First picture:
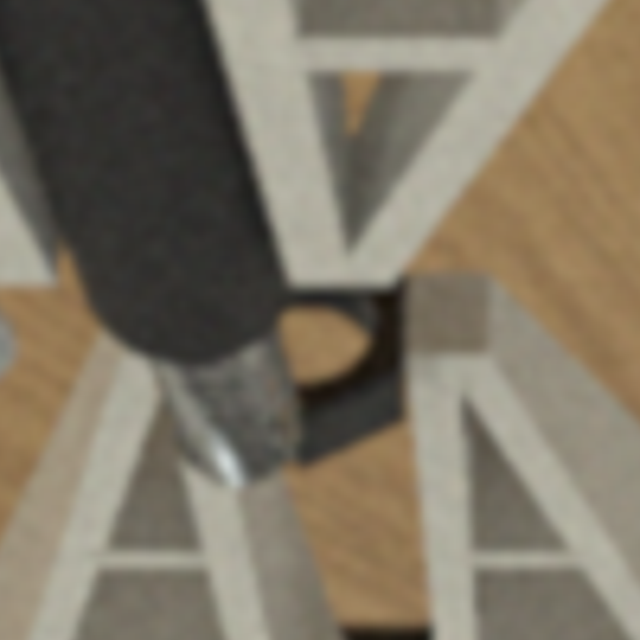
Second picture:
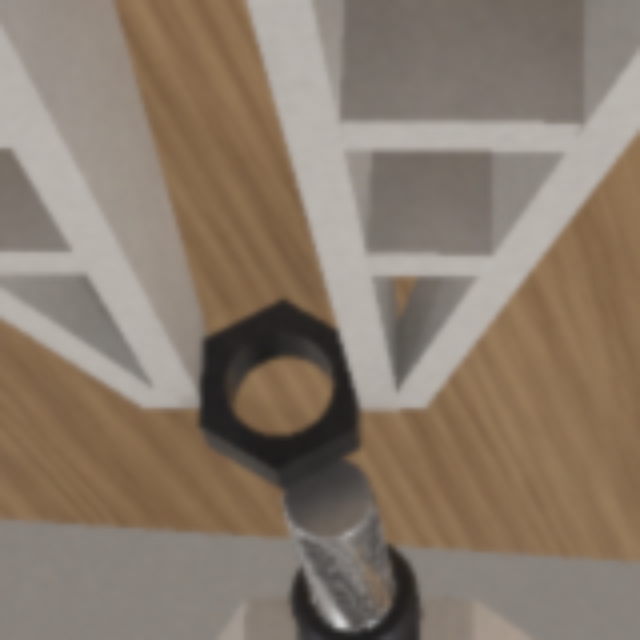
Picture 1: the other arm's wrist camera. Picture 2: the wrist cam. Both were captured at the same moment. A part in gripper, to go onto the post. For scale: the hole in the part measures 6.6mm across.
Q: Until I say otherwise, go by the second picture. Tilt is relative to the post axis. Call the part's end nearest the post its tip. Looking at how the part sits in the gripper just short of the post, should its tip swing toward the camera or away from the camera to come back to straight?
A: Its tip should swing 7° toward the camera.
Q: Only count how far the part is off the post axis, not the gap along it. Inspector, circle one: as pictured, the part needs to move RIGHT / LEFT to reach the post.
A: Right
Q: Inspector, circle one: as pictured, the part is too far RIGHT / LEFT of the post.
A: Left
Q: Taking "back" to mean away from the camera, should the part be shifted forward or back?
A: forward
